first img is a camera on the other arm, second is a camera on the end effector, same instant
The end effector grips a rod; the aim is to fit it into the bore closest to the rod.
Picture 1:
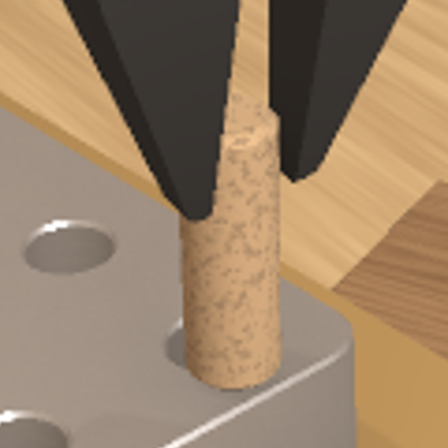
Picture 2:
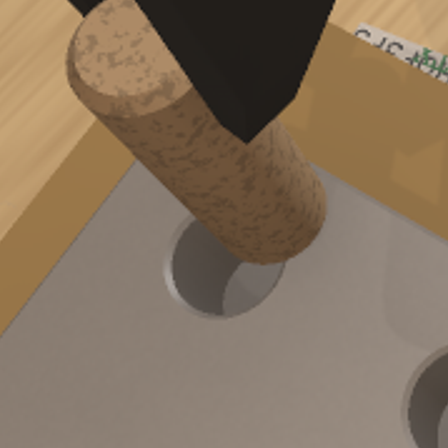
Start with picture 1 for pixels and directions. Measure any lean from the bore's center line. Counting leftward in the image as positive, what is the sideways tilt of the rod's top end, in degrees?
-2°
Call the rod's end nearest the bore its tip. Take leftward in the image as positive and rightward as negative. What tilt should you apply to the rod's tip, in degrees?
-2°
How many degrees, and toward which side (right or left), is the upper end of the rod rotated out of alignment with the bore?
2° to the right
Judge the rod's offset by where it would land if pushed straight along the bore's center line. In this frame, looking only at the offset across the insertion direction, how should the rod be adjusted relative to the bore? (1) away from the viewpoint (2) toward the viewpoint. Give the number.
1
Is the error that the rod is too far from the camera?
No
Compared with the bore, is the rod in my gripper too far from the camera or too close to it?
It's too close to the camera.
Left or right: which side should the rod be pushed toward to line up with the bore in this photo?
left
